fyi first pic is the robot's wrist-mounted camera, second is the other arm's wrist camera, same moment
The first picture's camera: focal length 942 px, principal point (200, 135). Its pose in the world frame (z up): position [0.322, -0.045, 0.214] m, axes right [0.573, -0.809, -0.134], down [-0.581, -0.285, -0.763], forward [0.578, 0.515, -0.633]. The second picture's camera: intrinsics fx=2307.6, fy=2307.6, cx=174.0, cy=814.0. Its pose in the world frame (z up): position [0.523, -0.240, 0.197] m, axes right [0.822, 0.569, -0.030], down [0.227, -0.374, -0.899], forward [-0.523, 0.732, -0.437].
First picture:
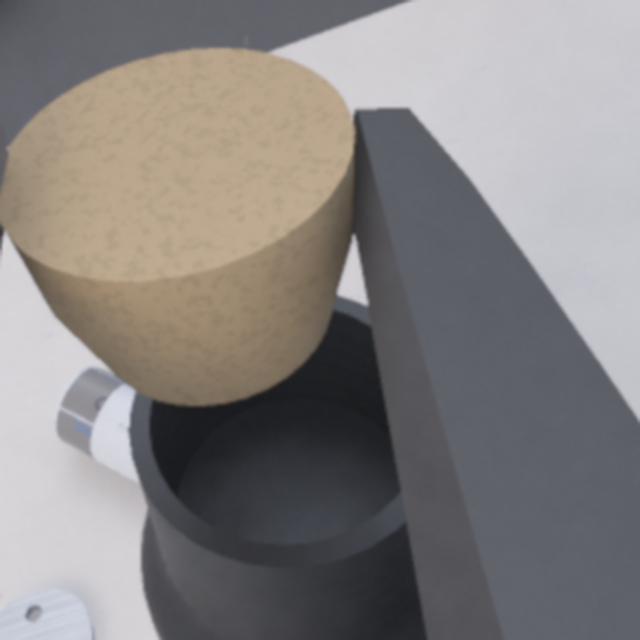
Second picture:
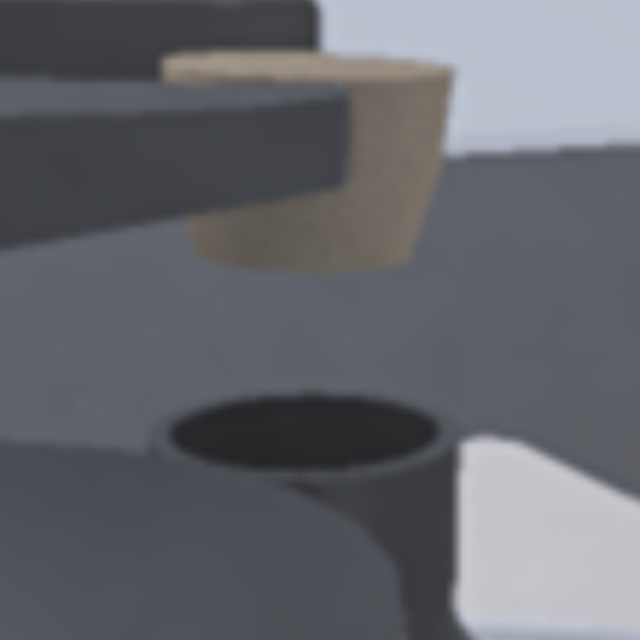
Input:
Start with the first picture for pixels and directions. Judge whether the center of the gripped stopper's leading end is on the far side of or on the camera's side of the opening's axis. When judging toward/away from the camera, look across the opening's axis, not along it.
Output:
far side

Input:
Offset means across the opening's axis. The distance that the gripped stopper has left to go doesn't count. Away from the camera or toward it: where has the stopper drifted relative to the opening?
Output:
Away from it

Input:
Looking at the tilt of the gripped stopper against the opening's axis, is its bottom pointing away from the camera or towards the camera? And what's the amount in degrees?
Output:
towards, 3 deg

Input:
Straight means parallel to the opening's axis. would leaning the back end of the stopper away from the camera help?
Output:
no
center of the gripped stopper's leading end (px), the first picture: (212, 305)
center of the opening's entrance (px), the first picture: (284, 410)
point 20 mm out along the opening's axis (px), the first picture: (270, 304)
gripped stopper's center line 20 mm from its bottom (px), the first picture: (175, 165)
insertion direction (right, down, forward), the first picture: [0.13, 0.76, 0.63]
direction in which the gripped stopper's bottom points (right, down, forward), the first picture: [0.19, 0.79, 0.59]
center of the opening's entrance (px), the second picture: (304, 431)
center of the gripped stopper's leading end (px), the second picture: (301, 254)
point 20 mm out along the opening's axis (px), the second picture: (303, 269)
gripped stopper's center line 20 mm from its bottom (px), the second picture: (308, 84)
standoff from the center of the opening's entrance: 20.5 mm
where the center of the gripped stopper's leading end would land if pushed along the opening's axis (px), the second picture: (302, 416)
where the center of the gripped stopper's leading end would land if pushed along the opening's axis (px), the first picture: (233, 413)
